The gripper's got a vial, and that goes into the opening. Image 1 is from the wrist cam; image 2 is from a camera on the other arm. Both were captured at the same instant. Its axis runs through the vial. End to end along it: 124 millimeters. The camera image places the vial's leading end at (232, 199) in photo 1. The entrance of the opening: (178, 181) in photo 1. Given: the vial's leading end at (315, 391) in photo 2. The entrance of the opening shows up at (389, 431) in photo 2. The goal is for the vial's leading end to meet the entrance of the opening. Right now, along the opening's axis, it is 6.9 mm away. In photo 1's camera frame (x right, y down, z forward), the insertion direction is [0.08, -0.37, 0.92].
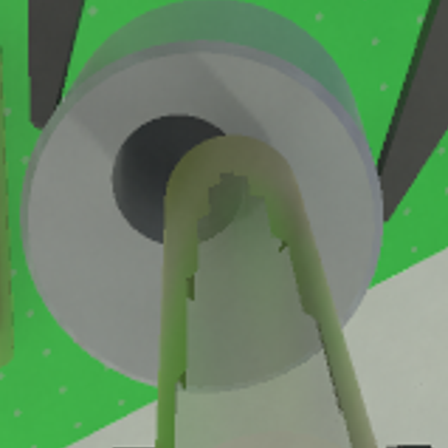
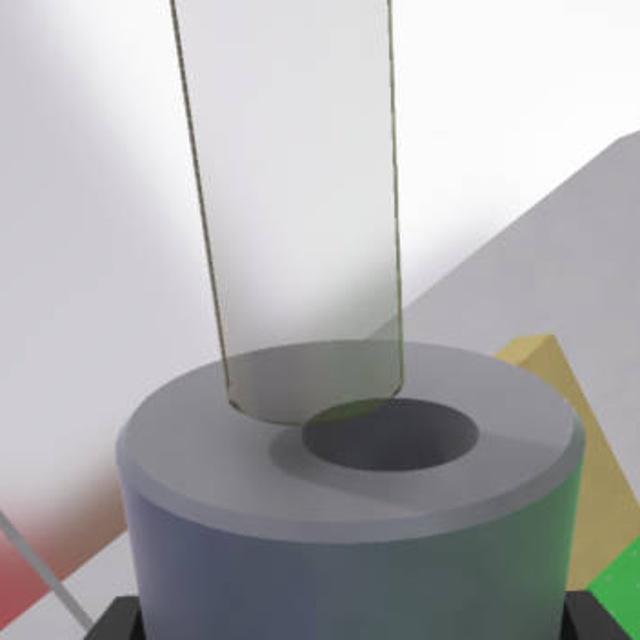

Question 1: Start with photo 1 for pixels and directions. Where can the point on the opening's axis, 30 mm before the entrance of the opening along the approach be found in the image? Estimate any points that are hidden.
(168, 228)
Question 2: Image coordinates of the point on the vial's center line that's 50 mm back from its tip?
(243, 292)
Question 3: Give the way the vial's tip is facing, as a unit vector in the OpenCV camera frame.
[0.03, -0.37, 0.93]
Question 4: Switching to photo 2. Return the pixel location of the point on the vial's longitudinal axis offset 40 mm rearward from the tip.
(285, 59)
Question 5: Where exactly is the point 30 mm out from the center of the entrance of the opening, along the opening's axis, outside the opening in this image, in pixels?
(391, 208)
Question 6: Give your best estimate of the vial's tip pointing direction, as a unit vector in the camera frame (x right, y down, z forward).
[0.11, 0.84, 0.53]
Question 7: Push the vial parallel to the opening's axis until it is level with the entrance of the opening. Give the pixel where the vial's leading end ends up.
(317, 437)
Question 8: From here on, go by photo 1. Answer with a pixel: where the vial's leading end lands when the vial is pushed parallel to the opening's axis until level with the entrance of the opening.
(232, 189)
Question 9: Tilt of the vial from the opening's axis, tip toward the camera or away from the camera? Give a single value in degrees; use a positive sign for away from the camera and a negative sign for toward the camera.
0.5
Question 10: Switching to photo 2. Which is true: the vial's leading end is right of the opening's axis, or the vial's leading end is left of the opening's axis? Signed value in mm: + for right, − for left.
-10.1
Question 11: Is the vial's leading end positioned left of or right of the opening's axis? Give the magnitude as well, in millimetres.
Left, 10.1 mm
